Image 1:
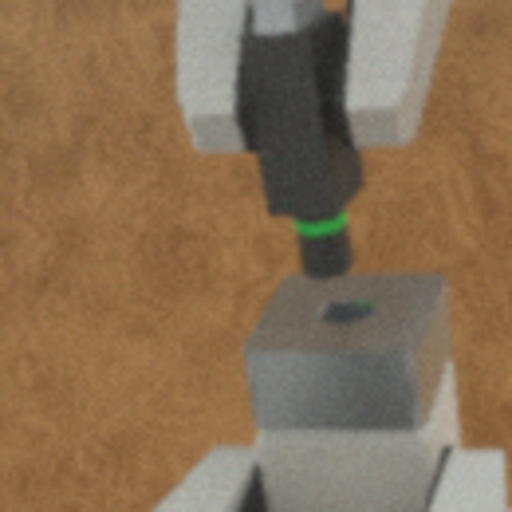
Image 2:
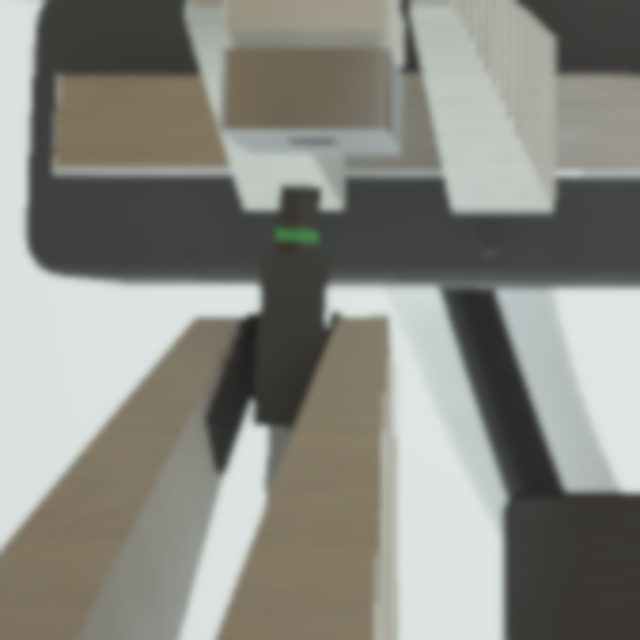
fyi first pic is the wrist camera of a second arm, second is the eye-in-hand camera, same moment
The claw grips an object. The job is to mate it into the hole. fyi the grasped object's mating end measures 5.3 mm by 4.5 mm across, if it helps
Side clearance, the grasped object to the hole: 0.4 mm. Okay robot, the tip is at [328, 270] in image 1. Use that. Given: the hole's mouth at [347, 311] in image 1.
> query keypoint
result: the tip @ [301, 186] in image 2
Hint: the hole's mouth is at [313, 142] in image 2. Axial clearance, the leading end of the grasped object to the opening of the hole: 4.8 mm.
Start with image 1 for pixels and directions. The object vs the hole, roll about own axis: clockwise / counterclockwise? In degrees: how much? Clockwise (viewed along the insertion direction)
Can't tell exactly from this view: probably between 35° clockwise and 1° counterclockwise. A closer look or another angle would help.

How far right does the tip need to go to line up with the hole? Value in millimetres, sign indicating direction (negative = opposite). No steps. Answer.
1

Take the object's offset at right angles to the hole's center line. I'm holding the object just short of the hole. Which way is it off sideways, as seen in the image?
Left.

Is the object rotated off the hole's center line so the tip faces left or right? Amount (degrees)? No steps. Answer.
Right, 3°

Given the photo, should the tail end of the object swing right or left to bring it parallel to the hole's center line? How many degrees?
Right, 3°
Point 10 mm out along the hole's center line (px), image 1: [337, 220]
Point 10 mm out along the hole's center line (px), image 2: [311, 234]
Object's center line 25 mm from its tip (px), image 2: [286, 419]
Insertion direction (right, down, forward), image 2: [0.00, -1.00, 0.08]
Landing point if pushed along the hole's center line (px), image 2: [302, 142]
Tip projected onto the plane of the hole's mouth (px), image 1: [333, 313]
